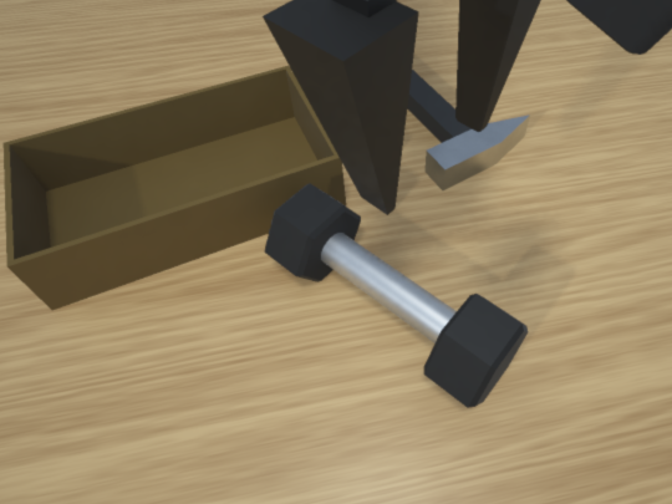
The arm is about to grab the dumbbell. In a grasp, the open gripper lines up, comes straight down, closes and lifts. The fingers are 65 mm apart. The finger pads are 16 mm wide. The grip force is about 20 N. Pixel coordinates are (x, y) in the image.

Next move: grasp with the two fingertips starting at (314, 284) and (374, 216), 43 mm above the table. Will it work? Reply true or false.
false
